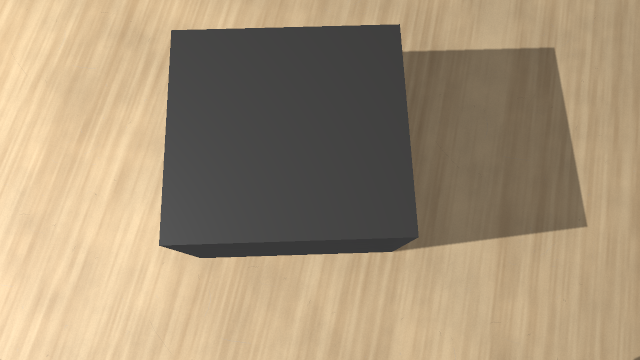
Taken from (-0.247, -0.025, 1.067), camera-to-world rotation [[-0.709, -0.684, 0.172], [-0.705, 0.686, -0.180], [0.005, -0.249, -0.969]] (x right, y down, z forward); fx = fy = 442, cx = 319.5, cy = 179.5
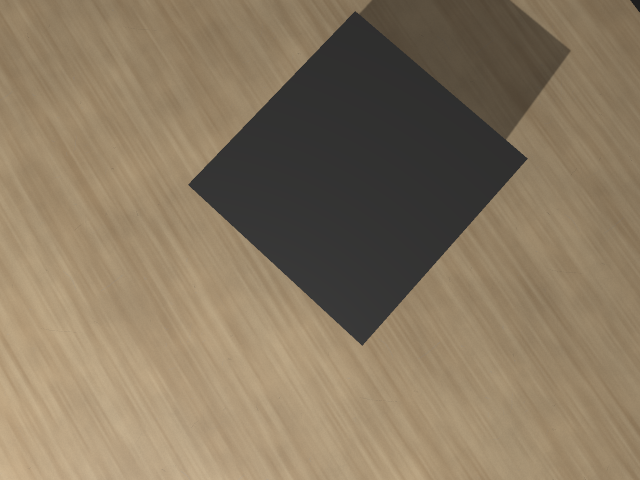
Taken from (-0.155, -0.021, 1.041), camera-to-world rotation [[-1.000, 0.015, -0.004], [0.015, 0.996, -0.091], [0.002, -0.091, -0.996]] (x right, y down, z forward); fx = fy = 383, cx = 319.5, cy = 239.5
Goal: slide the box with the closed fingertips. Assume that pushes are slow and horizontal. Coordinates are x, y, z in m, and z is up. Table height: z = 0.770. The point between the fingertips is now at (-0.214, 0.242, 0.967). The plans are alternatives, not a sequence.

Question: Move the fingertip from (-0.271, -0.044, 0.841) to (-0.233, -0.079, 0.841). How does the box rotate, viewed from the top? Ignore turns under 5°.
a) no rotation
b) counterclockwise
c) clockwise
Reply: b

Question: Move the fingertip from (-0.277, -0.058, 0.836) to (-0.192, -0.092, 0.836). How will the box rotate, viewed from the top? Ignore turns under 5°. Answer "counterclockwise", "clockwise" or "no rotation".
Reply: counterclockwise

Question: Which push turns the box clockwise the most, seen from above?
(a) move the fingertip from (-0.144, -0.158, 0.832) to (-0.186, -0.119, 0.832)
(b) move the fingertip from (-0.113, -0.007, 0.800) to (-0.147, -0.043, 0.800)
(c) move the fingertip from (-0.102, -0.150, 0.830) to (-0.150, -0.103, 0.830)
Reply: (a)
